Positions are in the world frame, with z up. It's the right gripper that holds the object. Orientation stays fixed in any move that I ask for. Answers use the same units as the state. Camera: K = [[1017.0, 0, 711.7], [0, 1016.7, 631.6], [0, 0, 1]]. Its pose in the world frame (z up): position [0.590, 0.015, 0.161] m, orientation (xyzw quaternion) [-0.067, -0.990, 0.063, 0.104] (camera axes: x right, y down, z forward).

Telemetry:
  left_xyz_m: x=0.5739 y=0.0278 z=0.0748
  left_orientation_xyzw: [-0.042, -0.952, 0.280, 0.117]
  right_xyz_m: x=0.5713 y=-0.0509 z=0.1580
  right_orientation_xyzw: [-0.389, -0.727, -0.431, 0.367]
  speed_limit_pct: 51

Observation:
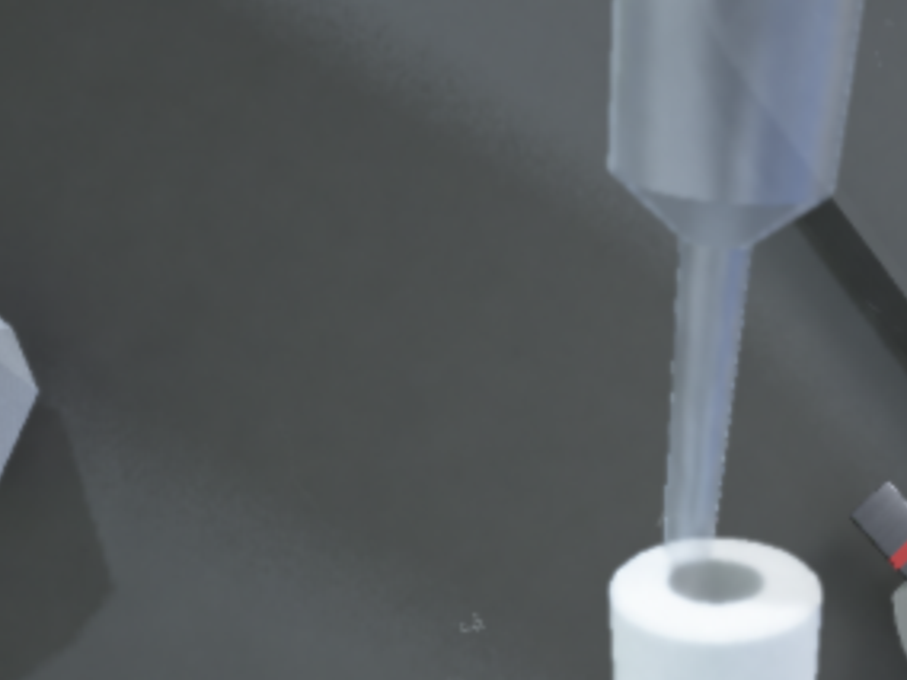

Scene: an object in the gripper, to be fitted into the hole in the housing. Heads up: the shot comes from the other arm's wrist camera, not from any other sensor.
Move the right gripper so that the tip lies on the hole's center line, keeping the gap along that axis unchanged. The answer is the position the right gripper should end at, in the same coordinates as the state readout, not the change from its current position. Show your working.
Now at x=0.5713 y=-0.0509 z=0.1580
Move by x=-0.0013 y=0.0013 z=0.0017
x: 0.5713 - 0.0013 = 0.5700
y: -0.0509 + 0.0013 = -0.0496
z: 0.1580 + 0.0017 = 0.1597
=> x=0.5700 y=-0.0496 z=0.1597
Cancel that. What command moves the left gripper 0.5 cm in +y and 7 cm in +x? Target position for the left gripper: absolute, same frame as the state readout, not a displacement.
x=0.6439 y=0.0328 z=0.0748
